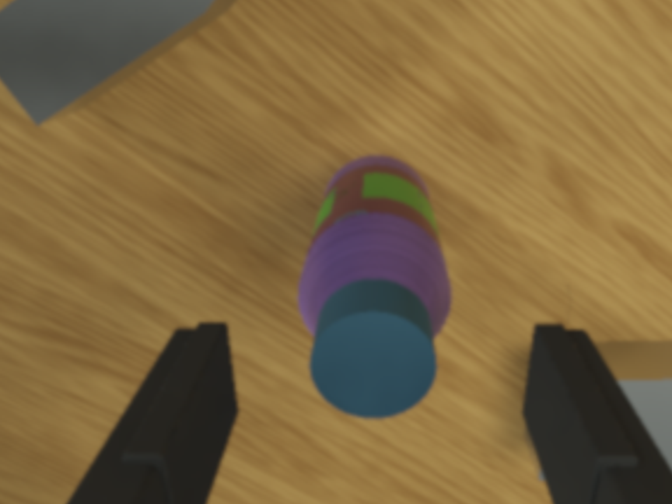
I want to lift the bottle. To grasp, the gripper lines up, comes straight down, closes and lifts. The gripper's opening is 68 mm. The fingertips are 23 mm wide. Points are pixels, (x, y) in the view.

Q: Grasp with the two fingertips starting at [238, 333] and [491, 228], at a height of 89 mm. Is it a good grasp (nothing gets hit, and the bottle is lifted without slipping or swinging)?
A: Yes.
